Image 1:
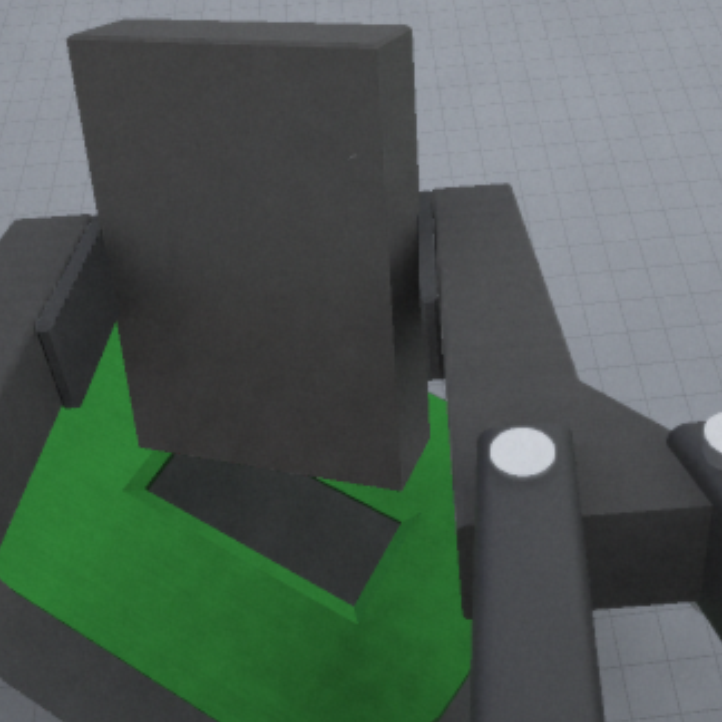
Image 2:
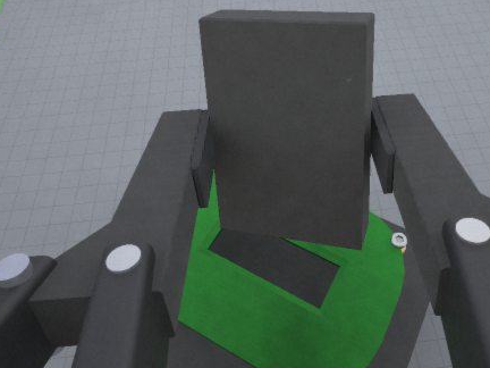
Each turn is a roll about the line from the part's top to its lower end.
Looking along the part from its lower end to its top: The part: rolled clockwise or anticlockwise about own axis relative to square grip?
Anticlockwise
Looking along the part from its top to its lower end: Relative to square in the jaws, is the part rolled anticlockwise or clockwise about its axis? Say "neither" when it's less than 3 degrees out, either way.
Clockwise
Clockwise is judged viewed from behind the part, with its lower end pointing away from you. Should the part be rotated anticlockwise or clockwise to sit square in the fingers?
Anticlockwise
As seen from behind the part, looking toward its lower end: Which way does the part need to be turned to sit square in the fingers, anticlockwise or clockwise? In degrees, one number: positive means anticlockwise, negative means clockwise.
18.9
